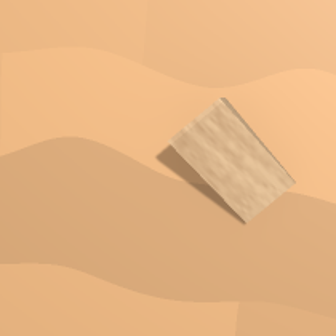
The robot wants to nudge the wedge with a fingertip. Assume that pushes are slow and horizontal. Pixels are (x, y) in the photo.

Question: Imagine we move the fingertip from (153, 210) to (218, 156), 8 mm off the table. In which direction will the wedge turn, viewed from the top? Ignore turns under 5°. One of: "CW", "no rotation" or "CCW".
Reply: no rotation
